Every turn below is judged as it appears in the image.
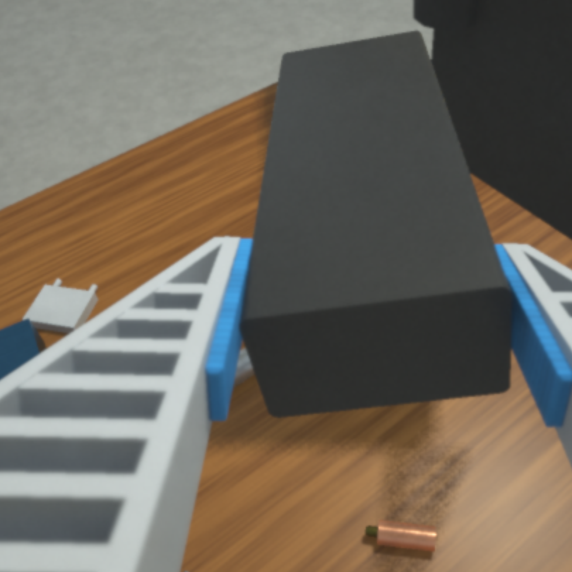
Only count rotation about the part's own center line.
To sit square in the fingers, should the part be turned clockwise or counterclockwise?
clockwise
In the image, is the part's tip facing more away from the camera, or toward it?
away
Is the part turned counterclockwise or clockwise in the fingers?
counterclockwise
